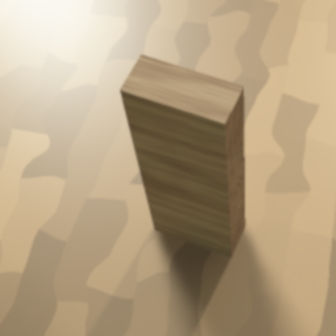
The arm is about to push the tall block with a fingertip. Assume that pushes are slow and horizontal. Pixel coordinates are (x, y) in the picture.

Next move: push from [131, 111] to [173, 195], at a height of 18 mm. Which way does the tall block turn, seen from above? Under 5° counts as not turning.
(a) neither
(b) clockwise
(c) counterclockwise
c
